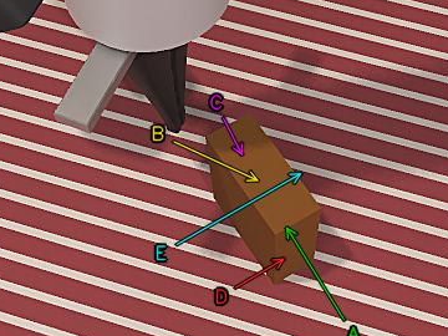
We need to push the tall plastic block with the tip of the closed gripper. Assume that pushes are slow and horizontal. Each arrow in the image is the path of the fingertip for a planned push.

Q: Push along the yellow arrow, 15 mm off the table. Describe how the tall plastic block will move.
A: It slides, and turns clockwise by about 5° (seen from above).
